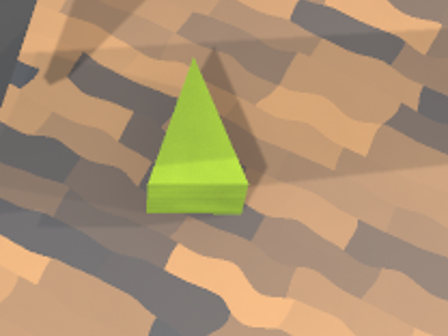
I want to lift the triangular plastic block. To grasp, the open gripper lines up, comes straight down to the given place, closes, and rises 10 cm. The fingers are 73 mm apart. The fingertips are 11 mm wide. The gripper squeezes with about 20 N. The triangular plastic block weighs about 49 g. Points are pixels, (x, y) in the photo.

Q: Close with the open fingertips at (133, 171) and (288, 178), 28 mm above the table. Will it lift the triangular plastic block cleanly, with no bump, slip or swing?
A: Yes.
